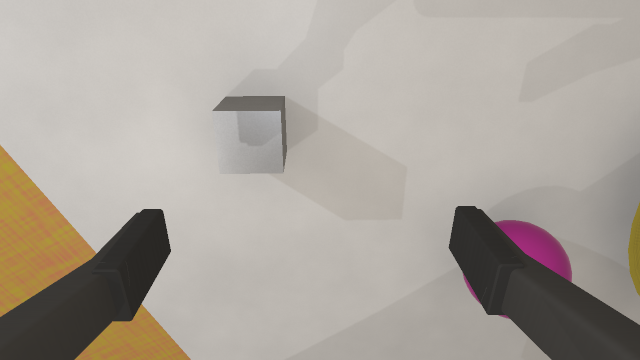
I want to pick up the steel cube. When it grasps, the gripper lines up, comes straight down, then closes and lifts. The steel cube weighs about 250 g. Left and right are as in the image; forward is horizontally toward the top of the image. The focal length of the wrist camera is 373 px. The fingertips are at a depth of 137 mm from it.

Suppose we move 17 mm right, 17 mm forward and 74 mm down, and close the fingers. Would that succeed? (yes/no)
no
